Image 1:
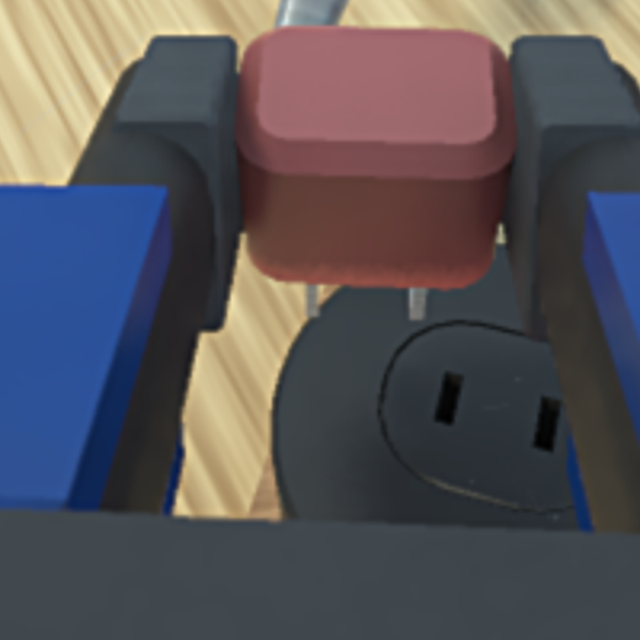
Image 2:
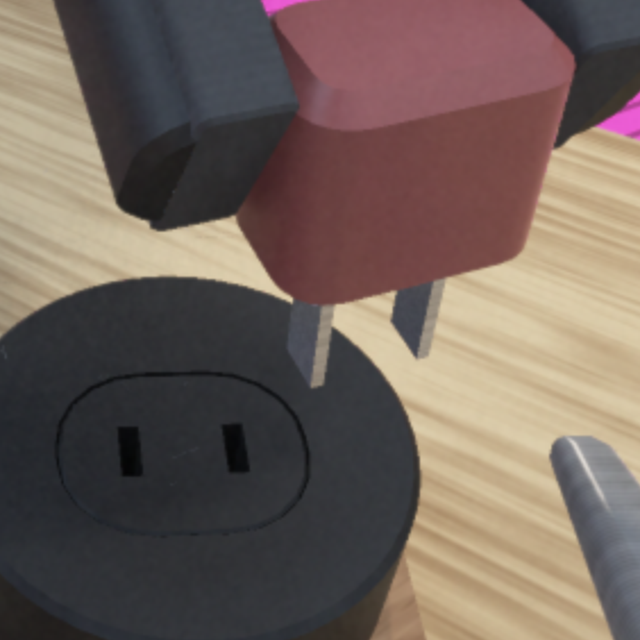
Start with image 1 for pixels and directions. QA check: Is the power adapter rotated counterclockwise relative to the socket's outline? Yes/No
Yes

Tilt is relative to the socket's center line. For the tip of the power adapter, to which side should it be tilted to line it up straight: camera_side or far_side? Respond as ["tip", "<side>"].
["tip", "camera_side"]

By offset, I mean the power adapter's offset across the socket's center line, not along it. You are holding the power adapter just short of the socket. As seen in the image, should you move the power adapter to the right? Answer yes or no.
Yes

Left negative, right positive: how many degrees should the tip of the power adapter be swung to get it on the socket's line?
3°

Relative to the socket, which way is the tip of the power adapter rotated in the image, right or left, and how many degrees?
Left, 3 degrees

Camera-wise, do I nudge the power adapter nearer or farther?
nearer

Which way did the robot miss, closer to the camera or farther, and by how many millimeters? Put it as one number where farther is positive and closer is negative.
+4.0 mm
